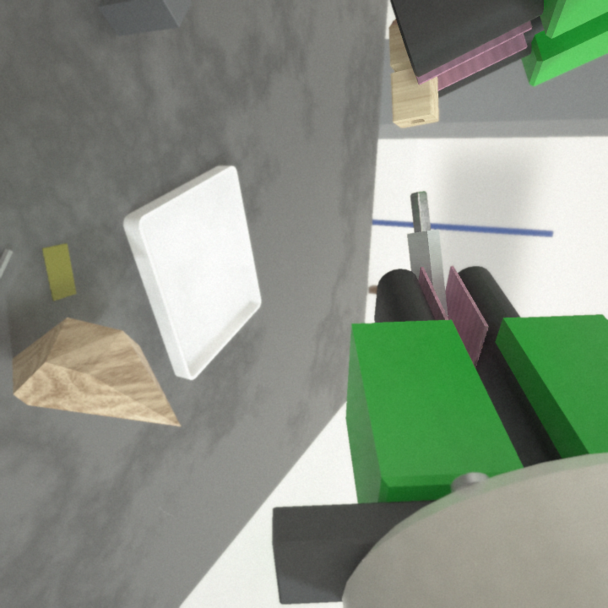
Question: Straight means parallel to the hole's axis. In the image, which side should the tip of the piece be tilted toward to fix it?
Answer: Right
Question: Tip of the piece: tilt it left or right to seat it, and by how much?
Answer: Right by 4°
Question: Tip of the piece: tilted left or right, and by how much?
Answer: Left by 4°
